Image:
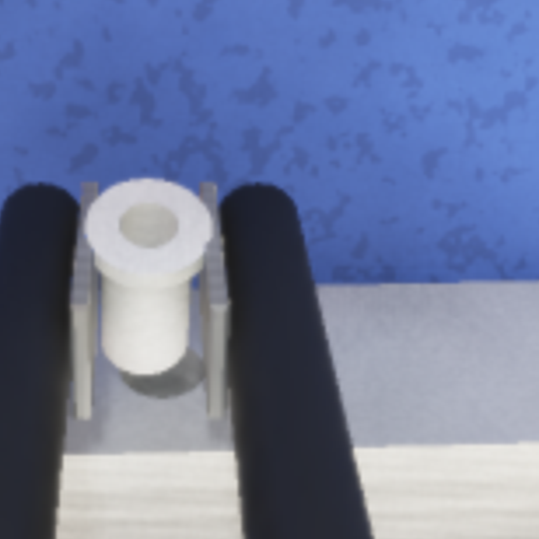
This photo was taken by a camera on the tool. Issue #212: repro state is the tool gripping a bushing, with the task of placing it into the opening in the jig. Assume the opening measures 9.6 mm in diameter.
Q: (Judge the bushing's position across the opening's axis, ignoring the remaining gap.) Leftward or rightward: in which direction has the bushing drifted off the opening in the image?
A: Leftward
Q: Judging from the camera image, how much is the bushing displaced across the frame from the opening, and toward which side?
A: 2.0 mm toward the left
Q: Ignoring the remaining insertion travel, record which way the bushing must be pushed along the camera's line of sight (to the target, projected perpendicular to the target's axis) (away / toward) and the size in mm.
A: Away, 3.0 mm
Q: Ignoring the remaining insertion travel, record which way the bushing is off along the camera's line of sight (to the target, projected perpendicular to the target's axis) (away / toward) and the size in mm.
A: Toward, 3.0 mm
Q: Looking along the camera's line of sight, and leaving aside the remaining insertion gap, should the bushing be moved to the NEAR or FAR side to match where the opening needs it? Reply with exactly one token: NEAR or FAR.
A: FAR
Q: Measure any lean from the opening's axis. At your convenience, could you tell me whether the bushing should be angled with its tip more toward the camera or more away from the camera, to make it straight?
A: Toward
